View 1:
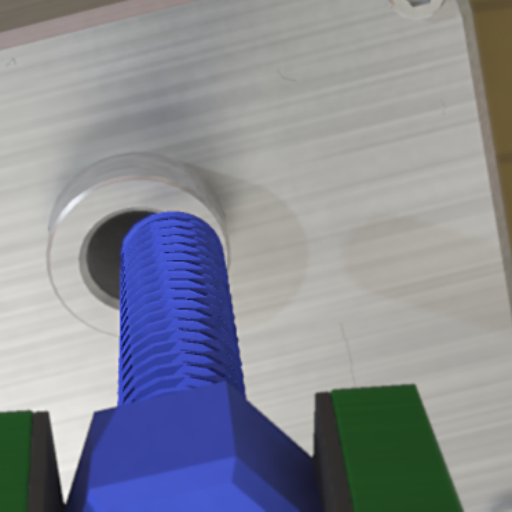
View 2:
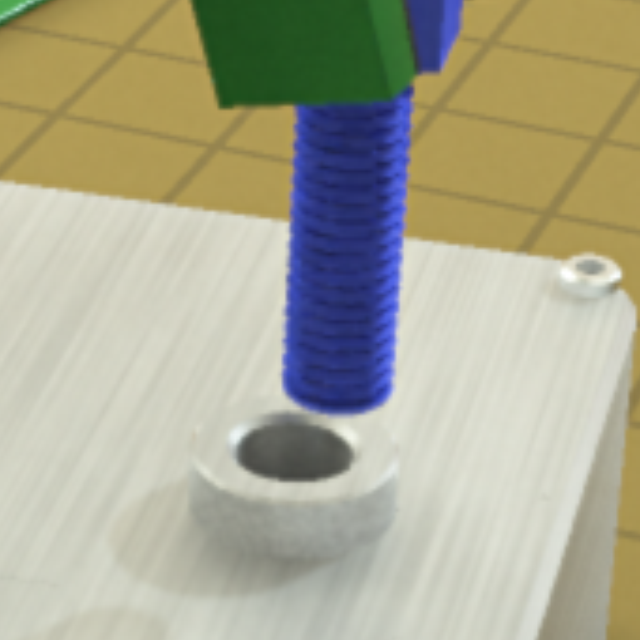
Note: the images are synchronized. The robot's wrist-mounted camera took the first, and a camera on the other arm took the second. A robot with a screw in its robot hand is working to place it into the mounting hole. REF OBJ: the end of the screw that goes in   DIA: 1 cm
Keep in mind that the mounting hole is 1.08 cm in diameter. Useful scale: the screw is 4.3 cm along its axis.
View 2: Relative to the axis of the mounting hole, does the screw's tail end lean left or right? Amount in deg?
right, 1 deg
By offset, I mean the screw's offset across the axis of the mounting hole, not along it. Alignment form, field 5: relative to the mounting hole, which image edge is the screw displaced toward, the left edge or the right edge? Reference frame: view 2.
Right edge
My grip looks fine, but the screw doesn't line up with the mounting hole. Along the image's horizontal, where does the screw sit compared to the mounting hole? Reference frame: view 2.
To the right of it.
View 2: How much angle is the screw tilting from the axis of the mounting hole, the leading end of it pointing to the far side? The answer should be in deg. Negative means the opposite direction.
-1
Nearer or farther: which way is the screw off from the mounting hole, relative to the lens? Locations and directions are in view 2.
Nearer
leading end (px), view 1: (172, 255)
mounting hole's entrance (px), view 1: (138, 260)
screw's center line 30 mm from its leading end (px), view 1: (185, 455)
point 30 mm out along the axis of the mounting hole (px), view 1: (146, 441)
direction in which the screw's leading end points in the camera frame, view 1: [-0.03, -0.37, 0.93]
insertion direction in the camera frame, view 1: [-0.05, -0.37, 0.93]
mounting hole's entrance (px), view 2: (294, 446)
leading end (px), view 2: (336, 389)
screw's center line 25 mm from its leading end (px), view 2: (352, 133)
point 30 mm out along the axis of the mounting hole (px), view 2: (306, 149)
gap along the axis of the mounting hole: 9.1 mm
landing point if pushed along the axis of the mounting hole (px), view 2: (332, 477)
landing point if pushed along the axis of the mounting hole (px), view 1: (168, 213)
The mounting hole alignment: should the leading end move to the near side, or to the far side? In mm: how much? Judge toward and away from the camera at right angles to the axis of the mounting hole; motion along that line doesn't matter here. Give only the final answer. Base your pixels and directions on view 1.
far side, 5.2 mm
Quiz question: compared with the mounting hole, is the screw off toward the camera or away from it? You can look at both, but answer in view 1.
Toward it
